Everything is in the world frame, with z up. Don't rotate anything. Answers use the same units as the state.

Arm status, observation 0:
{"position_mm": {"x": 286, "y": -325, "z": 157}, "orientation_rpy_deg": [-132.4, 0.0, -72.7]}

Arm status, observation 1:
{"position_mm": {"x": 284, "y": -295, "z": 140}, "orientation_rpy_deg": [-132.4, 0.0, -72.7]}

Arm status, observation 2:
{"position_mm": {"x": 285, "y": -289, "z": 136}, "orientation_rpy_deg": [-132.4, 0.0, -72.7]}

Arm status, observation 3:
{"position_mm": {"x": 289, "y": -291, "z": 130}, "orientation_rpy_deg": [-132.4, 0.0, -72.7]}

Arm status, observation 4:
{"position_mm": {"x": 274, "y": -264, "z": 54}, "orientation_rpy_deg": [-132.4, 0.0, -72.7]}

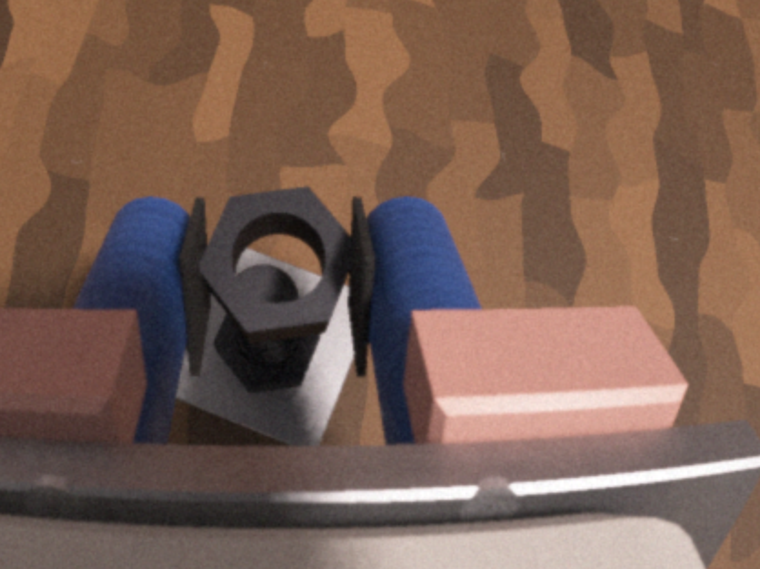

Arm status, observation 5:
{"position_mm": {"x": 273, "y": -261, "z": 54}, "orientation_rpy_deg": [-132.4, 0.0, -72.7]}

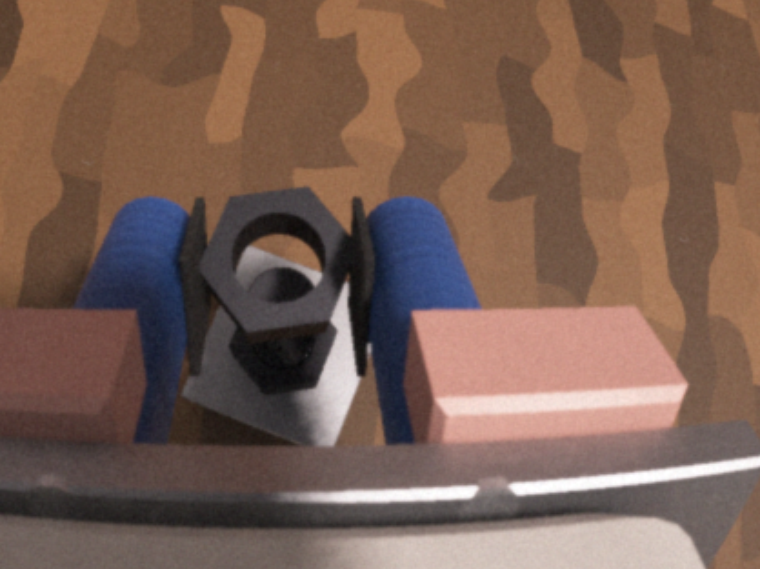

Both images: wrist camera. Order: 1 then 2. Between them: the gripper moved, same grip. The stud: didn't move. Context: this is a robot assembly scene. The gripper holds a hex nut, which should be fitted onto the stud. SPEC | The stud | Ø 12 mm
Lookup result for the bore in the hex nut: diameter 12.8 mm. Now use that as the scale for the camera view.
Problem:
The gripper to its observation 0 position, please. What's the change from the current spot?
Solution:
{"x": 13, "y": -64, "z": 103}
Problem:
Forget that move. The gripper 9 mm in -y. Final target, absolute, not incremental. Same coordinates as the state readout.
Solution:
{"x": 273, "y": -270, "z": 54}
